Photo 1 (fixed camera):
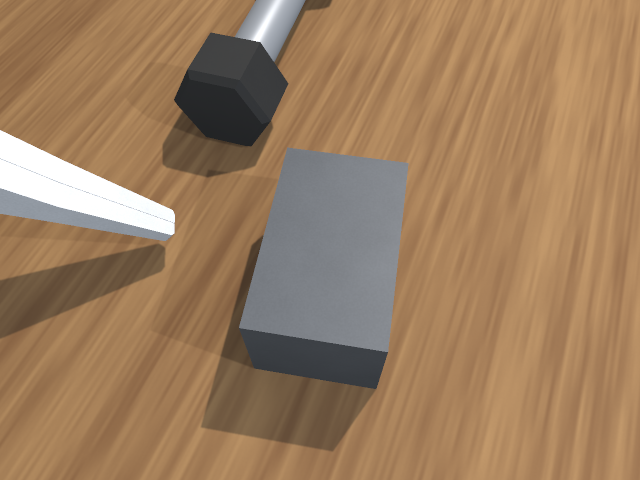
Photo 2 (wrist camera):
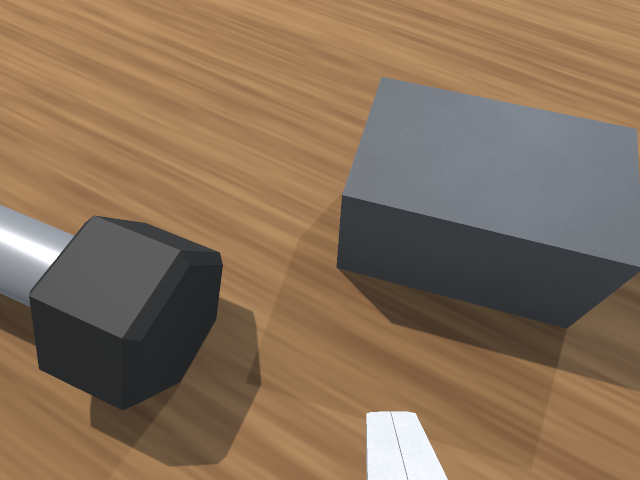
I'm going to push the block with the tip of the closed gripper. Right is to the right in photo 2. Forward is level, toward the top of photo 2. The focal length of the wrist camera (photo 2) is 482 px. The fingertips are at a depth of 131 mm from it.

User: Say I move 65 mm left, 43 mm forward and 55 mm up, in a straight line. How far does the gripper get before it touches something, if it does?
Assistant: All the way
